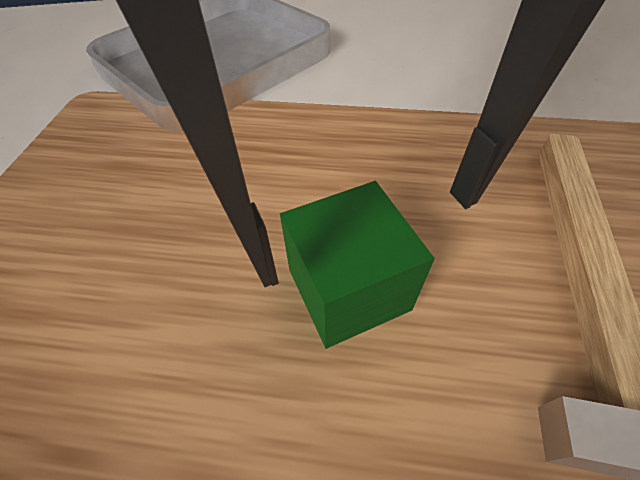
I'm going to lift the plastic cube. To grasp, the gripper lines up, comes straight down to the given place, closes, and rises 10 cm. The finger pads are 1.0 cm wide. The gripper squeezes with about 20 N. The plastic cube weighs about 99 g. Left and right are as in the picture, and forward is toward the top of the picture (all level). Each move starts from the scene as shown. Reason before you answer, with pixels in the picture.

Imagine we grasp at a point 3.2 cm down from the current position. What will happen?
Open fingertips: (283, 312) and (436, 248)
Their height above the table: 3.2 cm
Way in: clear.
The fingers overlap it by 1.6 cm from their tips.
Width at the pads: 4.7 cm
Once gripped, the pads press on it head-on.
Weight: about 99 g
Center of mass: (350, 265), 1.3 cm horizontally from the middle of where it's gripped
The pads can hold that.
Answer: It's held firmly, and lifts cleanly.

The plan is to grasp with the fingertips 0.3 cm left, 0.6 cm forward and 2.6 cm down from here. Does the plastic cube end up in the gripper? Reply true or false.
Open fingertips: (275, 292) and (430, 230)
Their height above the table: 3.7 cm
Way in: clear.
The fingers overlap it by 1.0 cm from their tips.
Width at the pads: 4.7 cm
Once gripped, the pads press on it head-on.
Weight: about 99 g
Center of mass: (350, 265), 0.6 cm horizontally from the middle of where it's gripped
The pads can hold that.
Answer: true

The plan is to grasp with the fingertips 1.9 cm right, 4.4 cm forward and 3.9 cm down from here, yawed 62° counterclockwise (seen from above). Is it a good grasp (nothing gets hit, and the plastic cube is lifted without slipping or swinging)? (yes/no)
Open fingertips: (397, 272) and (389, 161)
Their height above the table: 2.5 cm
Way in: a finger hits the plastic cube at (417, 248).
Answer: no

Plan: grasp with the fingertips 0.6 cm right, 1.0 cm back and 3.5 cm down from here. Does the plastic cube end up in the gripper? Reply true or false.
Open fingertips: (298, 338) and (453, 270)
Their height above the table: 2.9 cm
Way in: clear.
The fingers overlap it by 1.9 cm from their tips.
Width at the pads: 4.7 cm
Once gripped, the pads press on it head-on.
Weight: about 99 g
Center of mass: (350, 265), 2.3 cm horizontally from the middle of where it's gripped
The pads can hold that.
Answer: true
